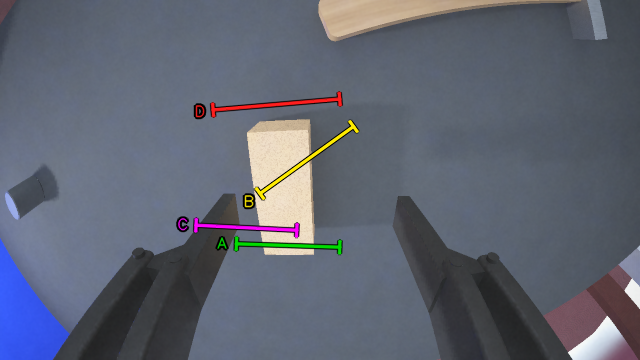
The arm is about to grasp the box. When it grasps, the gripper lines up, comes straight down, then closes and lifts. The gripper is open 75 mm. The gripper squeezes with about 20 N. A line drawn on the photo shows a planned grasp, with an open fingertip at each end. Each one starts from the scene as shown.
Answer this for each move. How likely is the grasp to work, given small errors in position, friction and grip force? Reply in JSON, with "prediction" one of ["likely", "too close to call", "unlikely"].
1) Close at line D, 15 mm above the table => {"prediction": "unlikely"}
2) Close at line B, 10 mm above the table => {"prediction": "unlikely"}
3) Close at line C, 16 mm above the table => {"prediction": "unlikely"}
